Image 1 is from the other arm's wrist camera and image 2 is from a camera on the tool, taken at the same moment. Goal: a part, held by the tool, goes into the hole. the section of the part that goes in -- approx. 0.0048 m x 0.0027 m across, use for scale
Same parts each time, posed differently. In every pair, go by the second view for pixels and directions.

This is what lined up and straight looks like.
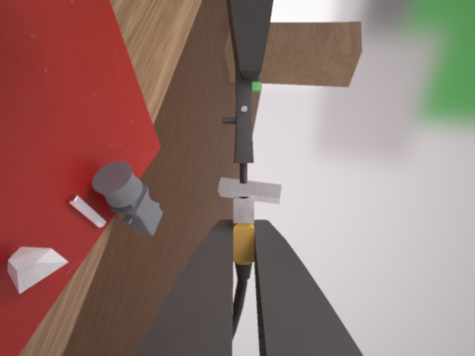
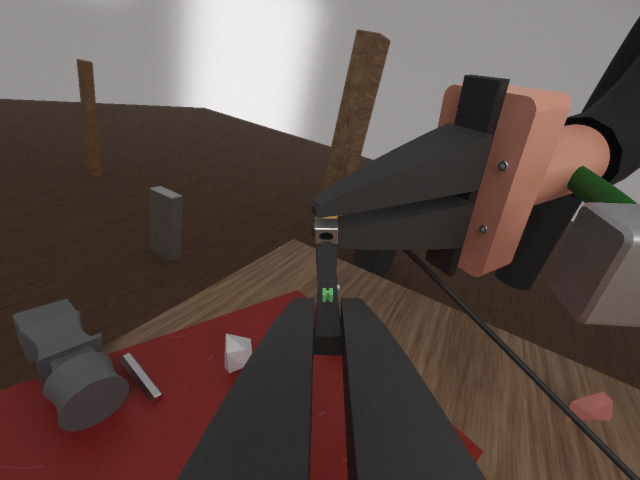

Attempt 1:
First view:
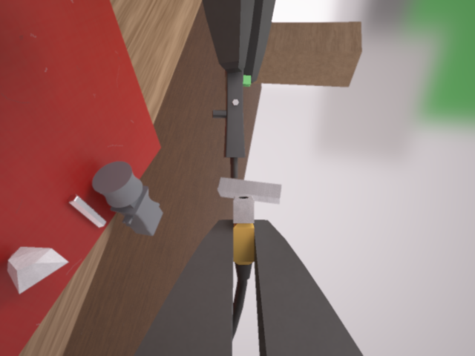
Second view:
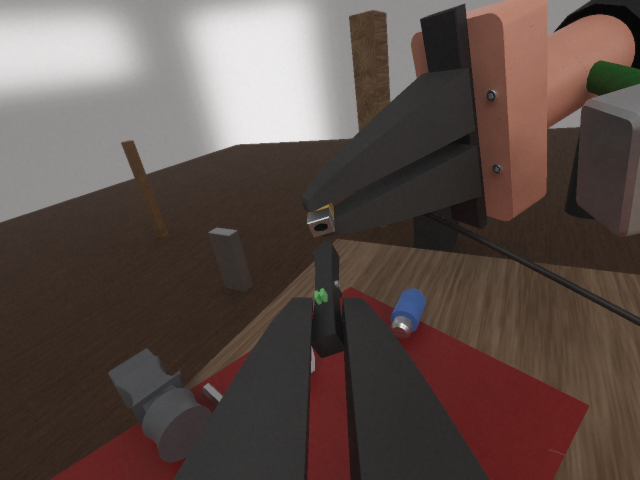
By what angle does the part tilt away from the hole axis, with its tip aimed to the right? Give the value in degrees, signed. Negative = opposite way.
0.0
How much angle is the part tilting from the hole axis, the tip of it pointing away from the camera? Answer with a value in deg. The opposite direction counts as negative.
0.0
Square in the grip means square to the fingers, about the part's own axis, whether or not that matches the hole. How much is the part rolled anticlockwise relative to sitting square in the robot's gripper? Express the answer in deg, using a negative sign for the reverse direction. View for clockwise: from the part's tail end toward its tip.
27.7
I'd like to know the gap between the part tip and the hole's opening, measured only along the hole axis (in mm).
7.2

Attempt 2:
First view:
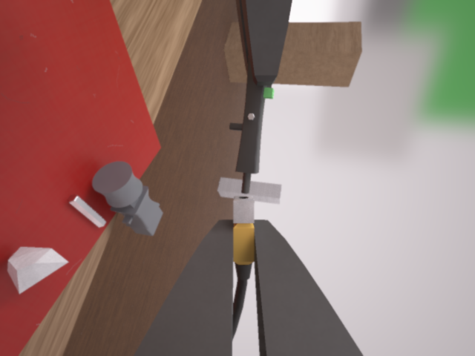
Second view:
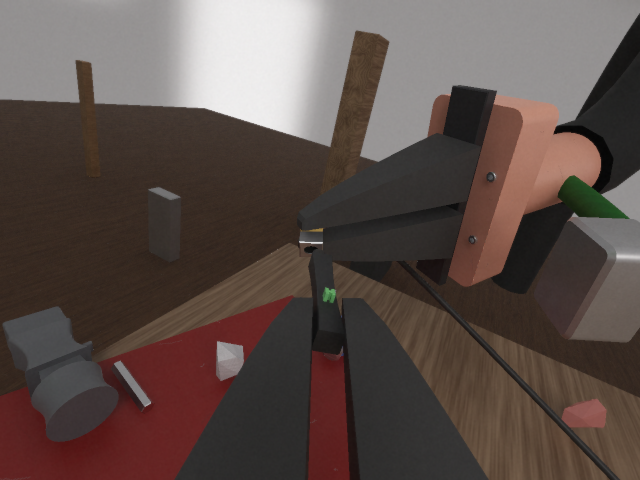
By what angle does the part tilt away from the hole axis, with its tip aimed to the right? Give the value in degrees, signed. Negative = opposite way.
-3.2
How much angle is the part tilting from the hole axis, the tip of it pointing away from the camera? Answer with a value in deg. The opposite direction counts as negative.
6.0
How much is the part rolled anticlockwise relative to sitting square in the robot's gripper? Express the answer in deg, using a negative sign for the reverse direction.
-14.8
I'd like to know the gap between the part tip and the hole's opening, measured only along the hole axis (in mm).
2.1

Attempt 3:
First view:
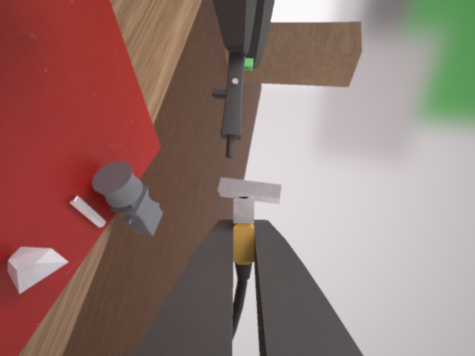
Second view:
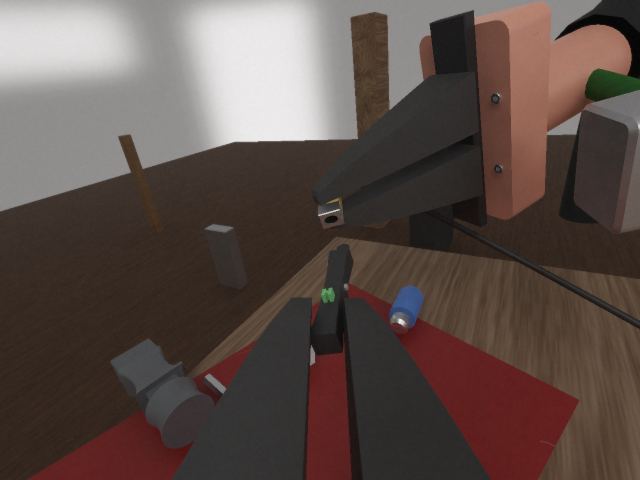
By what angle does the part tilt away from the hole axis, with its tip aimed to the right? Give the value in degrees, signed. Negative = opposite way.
8.1
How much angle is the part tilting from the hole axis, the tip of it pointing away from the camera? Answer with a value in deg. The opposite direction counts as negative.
2.6
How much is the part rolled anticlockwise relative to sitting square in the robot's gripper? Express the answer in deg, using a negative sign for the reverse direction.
19.2
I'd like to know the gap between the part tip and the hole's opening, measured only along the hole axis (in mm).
14.5

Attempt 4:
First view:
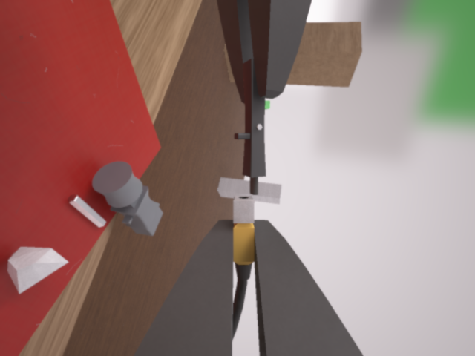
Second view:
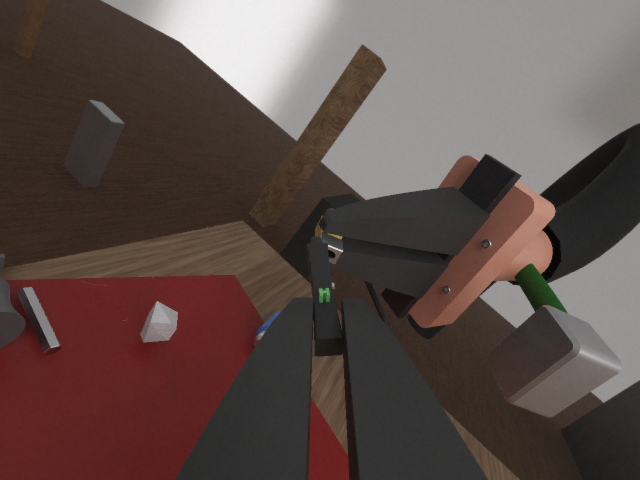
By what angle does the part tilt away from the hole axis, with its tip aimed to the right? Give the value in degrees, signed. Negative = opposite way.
-5.4
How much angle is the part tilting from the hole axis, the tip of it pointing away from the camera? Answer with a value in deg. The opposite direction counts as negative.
-2.5
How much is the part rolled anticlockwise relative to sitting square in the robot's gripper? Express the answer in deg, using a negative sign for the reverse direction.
-0.1
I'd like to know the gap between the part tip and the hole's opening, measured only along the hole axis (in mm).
0.4

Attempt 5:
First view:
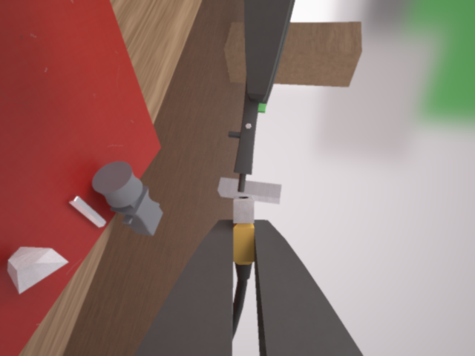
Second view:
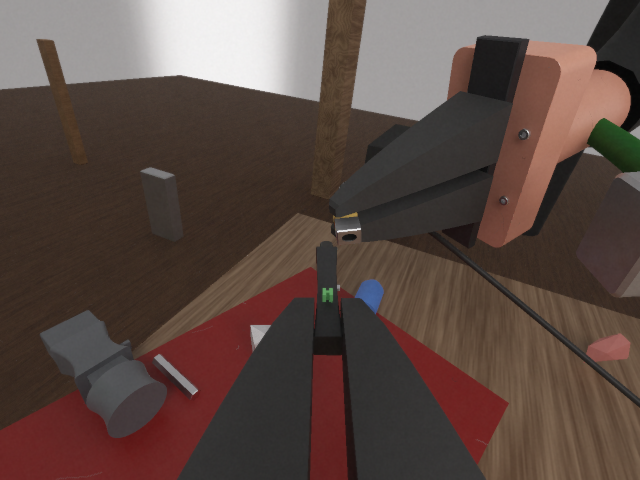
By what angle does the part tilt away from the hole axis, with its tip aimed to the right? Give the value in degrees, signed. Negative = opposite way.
2.8
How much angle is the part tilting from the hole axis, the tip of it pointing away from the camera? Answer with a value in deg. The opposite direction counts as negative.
7.4
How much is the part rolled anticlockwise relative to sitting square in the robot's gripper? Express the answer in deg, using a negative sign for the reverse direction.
0.0
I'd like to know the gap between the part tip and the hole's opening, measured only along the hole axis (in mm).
1.0
